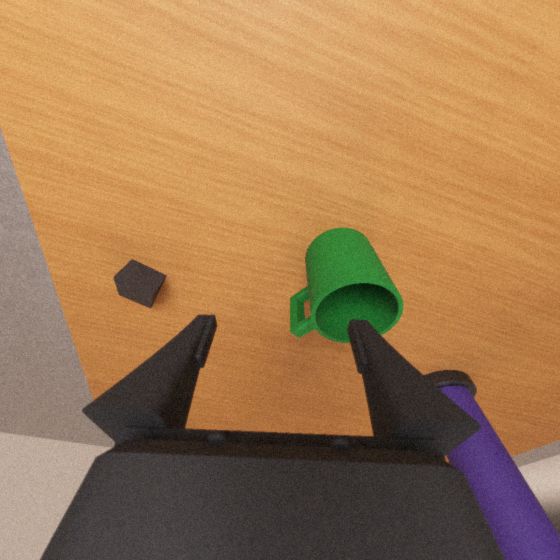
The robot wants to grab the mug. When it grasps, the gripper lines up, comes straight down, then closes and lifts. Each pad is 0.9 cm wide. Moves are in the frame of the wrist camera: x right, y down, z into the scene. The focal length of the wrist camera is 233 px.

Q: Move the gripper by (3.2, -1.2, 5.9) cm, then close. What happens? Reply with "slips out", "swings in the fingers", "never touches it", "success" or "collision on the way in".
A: success

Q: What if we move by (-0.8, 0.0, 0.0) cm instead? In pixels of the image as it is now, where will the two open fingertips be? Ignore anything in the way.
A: (201, 319) and (332, 324)

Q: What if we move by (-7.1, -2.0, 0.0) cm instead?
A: (74, 279) and (205, 283)

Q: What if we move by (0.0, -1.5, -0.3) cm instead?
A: (214, 290) and (350, 294)

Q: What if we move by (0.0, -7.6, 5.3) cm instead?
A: (236, 203) and (326, 205)
